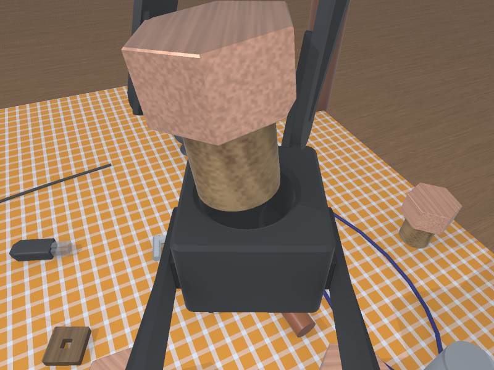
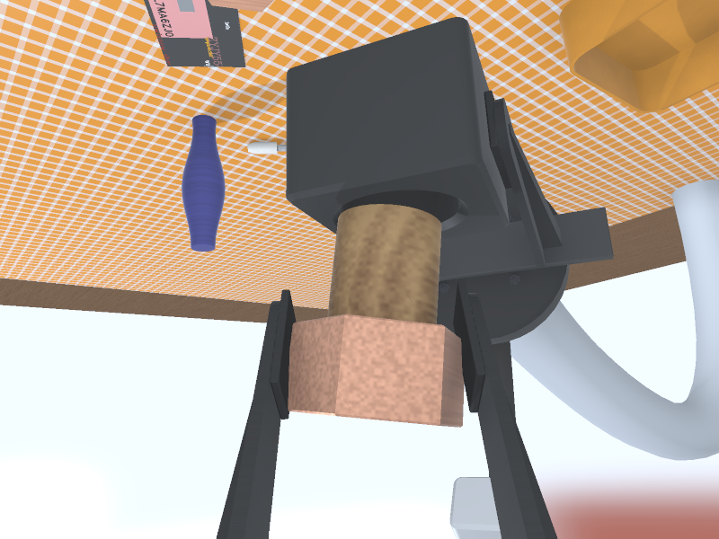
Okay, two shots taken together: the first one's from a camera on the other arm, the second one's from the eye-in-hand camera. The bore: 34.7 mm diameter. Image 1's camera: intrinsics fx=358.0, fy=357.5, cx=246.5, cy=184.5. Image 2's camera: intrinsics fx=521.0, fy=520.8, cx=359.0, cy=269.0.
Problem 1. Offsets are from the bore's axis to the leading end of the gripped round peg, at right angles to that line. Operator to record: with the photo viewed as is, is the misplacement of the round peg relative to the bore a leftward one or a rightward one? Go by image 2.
Leftward
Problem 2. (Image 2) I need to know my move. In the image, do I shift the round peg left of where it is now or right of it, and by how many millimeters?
Right of it, 3 mm
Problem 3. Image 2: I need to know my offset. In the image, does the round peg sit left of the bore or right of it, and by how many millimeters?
Left of it, 3 mm
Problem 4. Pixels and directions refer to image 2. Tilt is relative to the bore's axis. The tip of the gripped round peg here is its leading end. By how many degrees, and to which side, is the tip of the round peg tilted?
7° to the right
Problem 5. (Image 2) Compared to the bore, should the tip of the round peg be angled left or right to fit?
Left.
